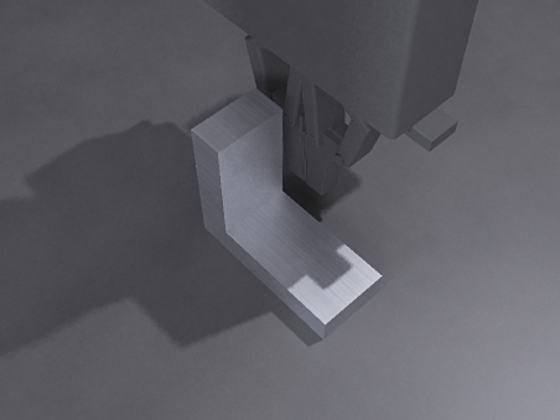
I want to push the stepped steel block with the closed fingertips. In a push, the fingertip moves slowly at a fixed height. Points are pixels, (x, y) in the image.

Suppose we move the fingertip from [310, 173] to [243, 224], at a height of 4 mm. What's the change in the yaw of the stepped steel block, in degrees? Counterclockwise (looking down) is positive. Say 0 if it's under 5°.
21
